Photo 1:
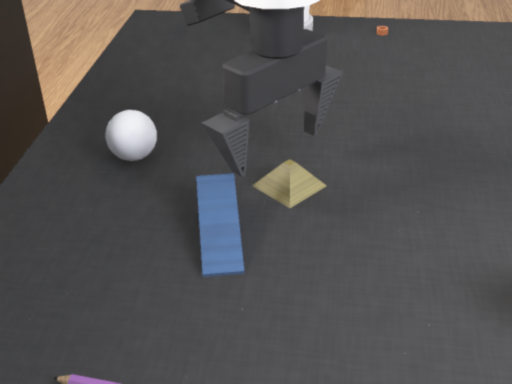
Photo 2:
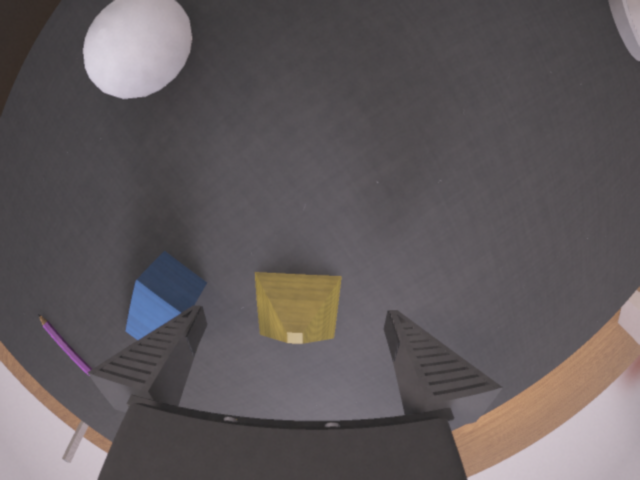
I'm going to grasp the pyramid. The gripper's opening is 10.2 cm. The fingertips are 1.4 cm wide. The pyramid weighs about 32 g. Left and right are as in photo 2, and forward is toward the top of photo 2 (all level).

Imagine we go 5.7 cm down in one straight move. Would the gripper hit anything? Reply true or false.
true
